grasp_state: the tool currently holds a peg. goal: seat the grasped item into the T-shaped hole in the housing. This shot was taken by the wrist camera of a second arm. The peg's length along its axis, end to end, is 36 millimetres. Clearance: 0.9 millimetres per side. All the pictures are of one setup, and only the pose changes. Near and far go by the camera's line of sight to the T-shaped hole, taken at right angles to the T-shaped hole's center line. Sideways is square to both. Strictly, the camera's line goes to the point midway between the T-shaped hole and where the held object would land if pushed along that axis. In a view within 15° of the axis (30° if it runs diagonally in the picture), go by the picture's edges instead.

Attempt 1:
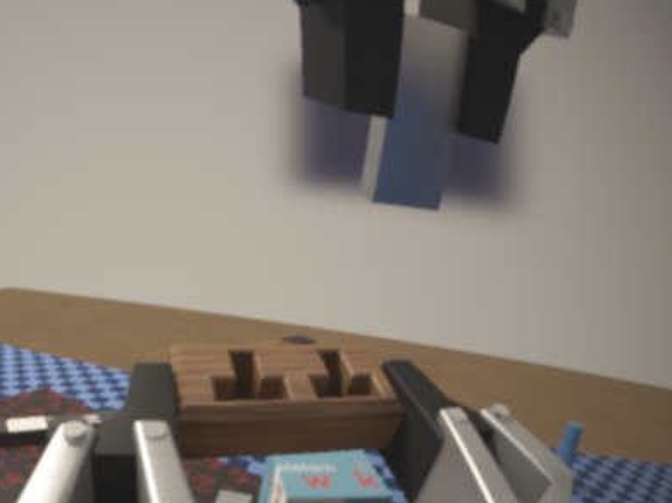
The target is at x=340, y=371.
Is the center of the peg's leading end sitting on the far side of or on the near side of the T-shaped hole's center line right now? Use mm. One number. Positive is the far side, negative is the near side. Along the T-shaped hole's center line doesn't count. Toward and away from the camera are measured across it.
0.0
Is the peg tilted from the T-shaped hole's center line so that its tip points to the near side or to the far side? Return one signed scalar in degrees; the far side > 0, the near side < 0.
0
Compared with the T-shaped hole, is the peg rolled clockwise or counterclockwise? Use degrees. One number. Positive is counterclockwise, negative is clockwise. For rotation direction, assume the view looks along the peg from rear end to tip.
0
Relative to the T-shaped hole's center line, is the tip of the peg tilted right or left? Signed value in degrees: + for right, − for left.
0

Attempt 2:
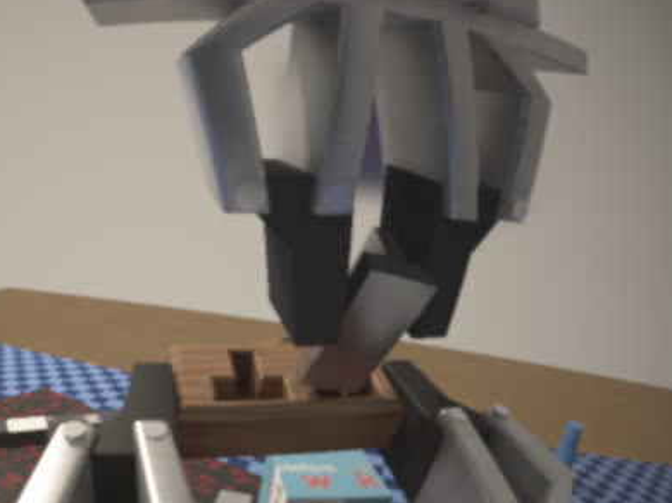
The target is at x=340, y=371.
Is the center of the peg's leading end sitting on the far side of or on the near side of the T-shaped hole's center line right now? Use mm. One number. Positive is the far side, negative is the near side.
-3.3
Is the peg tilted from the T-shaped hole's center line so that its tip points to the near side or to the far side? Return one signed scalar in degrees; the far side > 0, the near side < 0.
8
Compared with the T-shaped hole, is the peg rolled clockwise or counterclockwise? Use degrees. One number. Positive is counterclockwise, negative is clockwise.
-4
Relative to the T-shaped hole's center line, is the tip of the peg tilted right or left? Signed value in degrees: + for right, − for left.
-14

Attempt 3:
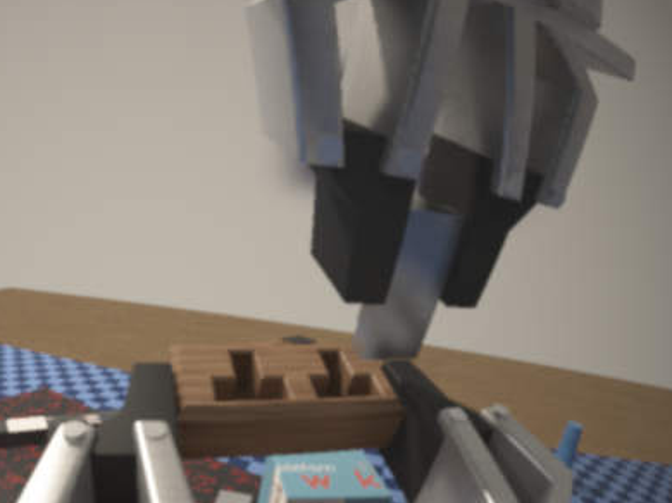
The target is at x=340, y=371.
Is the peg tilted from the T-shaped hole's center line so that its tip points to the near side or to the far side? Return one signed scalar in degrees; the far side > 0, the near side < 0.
0
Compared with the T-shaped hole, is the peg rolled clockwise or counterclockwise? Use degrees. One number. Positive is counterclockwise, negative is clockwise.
0
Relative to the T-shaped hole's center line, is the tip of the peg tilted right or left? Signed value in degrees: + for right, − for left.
0

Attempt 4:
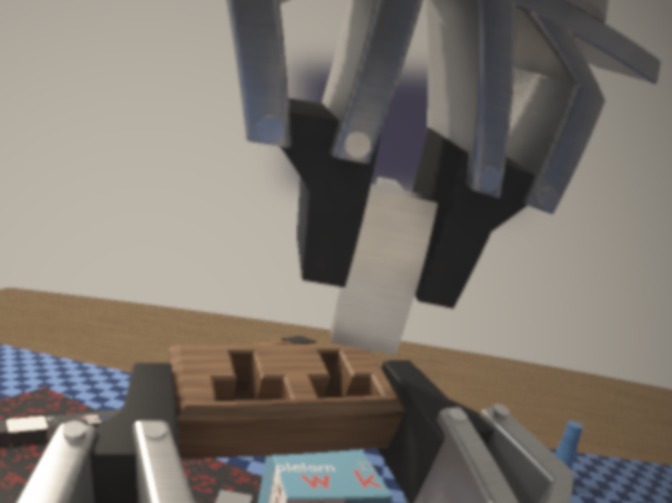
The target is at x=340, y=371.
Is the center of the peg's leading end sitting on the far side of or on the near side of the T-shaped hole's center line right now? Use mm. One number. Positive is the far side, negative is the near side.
1.7
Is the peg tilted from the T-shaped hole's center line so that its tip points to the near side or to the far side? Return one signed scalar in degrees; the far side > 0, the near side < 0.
-2
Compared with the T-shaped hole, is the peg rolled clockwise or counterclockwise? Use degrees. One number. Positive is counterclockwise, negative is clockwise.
-19
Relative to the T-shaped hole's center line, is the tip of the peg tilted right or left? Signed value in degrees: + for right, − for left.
2

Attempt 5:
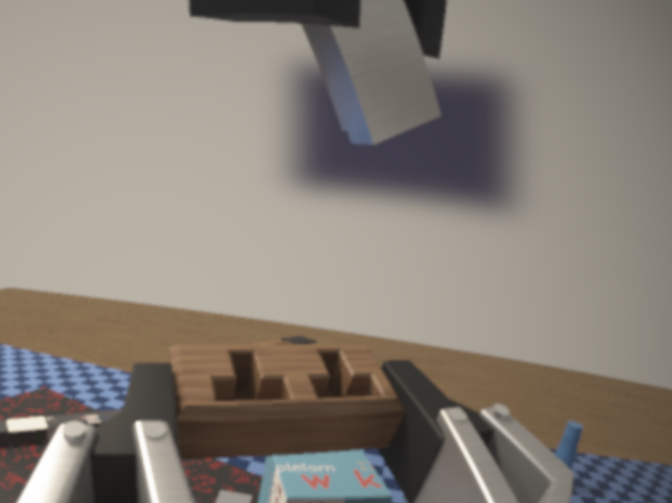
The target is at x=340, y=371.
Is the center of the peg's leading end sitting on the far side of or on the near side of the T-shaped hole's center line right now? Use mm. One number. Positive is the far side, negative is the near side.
-14.9
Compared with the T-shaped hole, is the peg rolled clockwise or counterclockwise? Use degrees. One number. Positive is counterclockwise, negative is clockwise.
13
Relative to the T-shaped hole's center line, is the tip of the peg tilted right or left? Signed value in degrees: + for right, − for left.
25

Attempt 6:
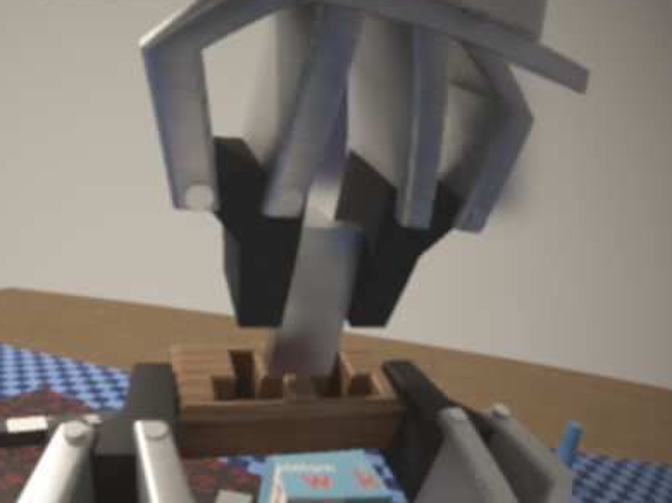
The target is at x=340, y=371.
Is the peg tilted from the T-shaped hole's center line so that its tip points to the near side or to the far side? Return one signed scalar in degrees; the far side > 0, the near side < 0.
-3
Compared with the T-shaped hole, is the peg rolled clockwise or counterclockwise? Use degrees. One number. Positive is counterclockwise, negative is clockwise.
-1
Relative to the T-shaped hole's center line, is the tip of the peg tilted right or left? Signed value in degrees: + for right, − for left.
1

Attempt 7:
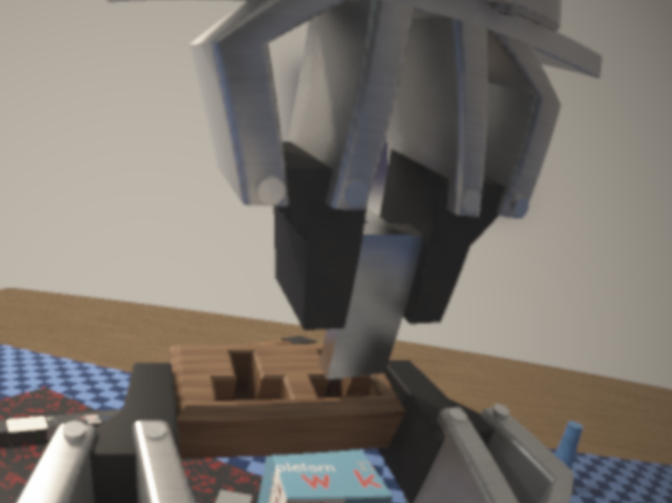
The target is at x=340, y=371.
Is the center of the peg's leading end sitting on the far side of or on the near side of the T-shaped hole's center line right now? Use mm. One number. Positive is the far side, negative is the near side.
0.3
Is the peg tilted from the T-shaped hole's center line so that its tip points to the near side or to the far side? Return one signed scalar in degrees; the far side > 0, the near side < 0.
2
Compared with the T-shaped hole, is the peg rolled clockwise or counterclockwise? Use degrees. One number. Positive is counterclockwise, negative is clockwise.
2
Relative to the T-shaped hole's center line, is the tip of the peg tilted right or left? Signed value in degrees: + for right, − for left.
2

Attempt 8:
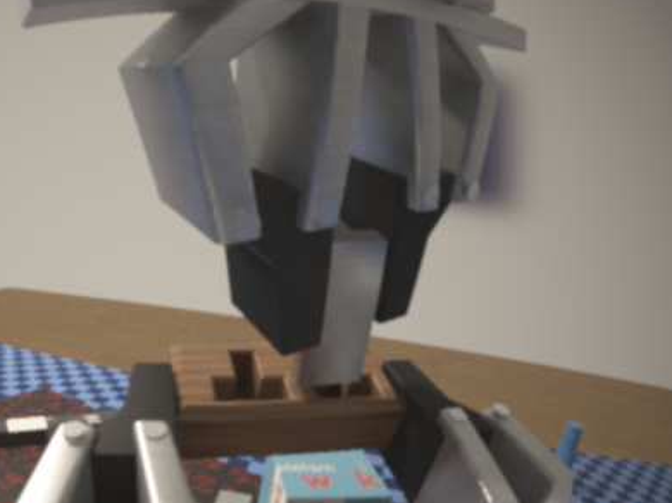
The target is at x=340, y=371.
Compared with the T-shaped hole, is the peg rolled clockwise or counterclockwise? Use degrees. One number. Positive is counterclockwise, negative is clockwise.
-1
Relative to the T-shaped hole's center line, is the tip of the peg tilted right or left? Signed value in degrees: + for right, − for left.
5
